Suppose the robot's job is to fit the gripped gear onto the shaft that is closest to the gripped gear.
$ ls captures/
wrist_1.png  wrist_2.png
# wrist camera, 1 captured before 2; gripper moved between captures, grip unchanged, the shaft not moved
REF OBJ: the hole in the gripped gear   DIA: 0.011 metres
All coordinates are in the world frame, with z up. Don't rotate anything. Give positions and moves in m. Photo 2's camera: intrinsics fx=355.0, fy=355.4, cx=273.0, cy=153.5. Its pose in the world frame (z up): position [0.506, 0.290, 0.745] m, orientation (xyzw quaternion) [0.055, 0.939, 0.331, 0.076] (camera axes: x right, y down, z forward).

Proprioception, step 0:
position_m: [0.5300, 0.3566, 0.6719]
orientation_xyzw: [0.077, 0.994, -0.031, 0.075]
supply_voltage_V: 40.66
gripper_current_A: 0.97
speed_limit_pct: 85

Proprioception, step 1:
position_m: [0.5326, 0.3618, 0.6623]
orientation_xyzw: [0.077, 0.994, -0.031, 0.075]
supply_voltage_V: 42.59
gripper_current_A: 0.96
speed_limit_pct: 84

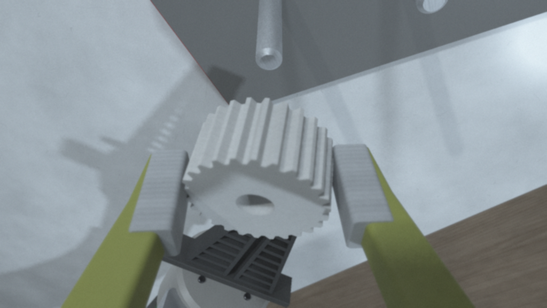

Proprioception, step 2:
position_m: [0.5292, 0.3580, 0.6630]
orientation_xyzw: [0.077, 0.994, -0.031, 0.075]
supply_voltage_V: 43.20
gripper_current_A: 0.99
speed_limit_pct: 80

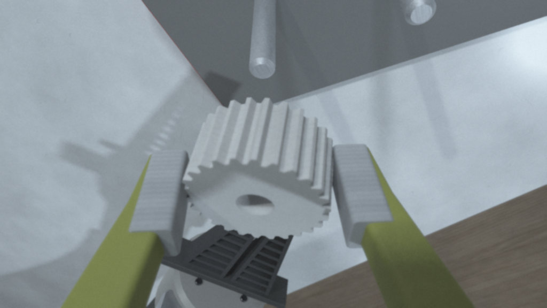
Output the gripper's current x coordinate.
0.5292

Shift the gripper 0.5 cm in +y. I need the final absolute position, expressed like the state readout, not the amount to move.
[0.5292, 0.3630, 0.6630]

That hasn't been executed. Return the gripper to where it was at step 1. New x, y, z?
[0.5326, 0.3618, 0.6623]
